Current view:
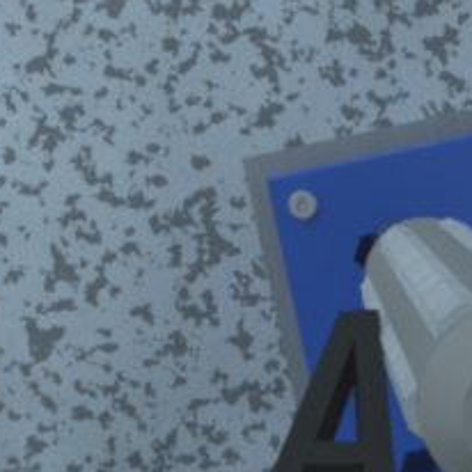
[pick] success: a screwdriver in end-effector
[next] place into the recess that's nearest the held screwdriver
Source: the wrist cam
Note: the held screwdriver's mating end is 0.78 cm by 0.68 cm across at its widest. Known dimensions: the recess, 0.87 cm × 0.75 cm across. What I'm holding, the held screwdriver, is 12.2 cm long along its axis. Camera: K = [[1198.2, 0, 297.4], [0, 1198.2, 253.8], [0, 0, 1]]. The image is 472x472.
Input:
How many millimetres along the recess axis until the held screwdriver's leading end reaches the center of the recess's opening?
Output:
Unclear when looking along the axis: roughly 0 to 22 mm. A side view would help.
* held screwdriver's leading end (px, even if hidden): (394, 238)
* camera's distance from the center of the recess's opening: 21.6 cm
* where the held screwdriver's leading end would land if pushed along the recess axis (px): (393, 236)
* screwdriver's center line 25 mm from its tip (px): (408, 255)
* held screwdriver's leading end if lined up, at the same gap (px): (378, 256)
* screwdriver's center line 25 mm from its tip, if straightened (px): (408, 255)
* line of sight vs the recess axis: 8°
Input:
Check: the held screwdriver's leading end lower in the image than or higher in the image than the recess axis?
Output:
higher
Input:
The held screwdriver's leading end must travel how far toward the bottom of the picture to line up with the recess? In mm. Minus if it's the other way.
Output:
3.2
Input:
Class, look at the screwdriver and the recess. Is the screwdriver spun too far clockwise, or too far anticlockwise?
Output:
clockwise
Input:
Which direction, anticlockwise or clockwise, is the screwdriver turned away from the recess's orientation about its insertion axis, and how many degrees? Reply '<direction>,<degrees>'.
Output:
clockwise,12
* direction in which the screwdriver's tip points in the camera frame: [0.00, -0.12, 0.99]
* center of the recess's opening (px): (377, 254)
